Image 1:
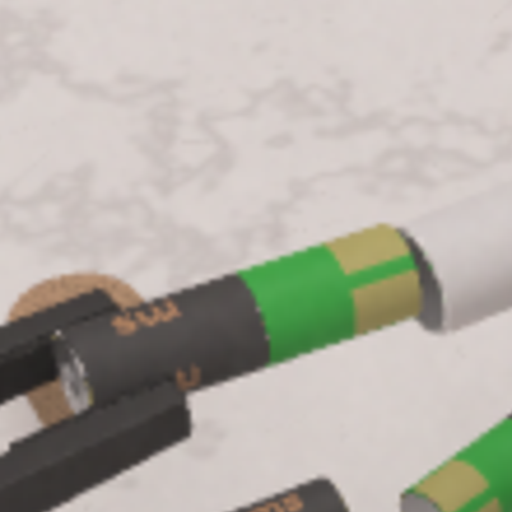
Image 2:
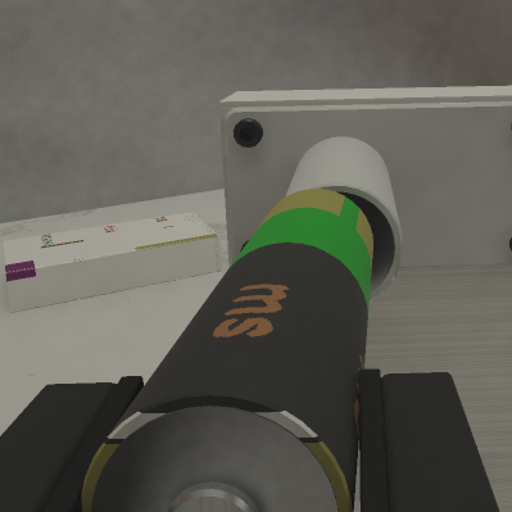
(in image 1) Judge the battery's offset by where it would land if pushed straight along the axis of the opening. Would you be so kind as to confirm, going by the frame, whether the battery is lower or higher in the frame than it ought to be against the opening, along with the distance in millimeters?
Higher, 3.3 mm
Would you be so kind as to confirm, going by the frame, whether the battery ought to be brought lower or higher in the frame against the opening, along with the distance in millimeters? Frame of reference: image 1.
Lower, 3.3 mm
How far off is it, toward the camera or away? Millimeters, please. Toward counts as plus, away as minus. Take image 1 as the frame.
-1.2 mm
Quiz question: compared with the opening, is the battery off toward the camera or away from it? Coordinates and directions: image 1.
Away from it
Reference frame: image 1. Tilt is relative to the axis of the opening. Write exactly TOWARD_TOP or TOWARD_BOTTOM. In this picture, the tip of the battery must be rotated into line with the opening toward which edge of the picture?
TOWARD_TOP
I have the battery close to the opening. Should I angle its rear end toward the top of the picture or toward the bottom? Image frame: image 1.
Bottom
